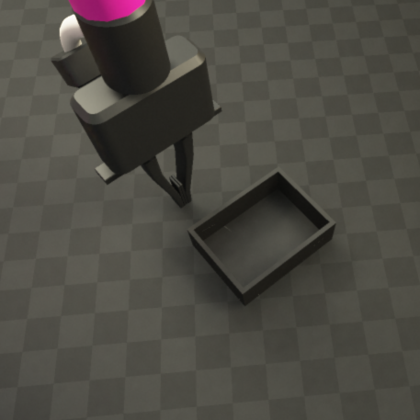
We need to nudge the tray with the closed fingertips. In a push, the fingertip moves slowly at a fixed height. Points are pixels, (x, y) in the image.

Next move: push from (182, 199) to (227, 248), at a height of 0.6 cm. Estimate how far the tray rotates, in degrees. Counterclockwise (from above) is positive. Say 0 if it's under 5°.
19
